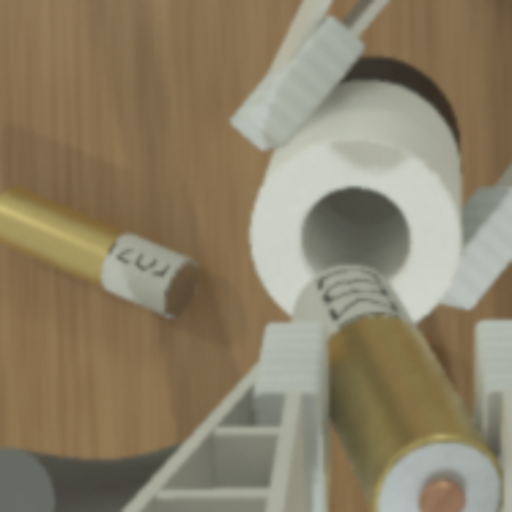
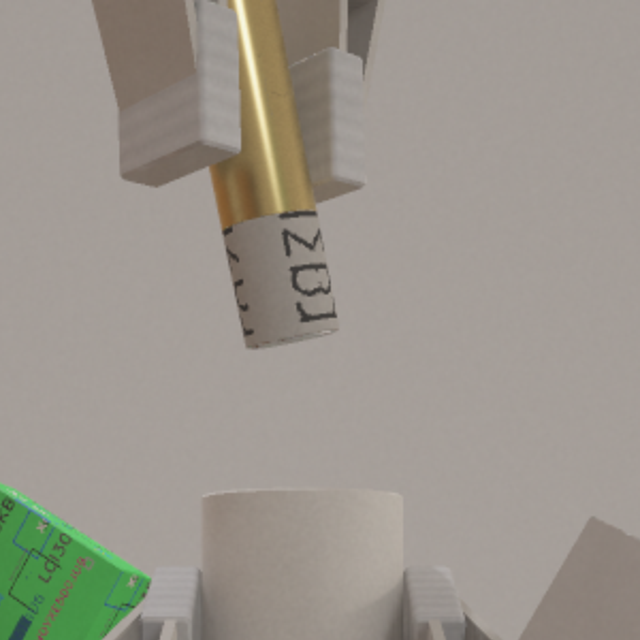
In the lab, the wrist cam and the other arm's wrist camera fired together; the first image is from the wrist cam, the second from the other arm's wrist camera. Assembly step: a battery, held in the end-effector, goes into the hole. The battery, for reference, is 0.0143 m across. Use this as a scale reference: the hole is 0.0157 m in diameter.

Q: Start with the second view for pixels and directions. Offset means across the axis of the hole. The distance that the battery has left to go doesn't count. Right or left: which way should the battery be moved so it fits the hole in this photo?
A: right
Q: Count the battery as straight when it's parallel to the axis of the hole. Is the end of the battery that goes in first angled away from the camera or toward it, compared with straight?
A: away
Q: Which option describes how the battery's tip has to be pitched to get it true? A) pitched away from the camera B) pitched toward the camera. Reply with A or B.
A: B
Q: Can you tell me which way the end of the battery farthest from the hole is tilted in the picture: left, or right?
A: Left
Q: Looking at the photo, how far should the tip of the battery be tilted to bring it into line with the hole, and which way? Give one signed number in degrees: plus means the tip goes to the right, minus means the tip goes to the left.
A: -12°
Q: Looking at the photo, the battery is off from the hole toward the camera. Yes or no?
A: No
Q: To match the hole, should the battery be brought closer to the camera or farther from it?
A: Closer
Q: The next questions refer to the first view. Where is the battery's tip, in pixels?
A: [345, 316]
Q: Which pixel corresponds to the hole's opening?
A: [355, 241]
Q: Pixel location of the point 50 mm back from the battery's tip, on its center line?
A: [440, 498]
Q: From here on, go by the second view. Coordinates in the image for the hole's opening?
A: [302, 496]
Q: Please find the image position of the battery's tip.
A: [293, 341]
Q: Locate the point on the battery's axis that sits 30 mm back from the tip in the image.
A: [251, 133]
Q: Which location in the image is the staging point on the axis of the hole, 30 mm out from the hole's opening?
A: [302, 293]
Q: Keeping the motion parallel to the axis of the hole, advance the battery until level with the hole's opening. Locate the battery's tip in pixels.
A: [293, 497]
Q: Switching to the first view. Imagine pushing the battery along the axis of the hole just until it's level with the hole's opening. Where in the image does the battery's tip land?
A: [355, 255]
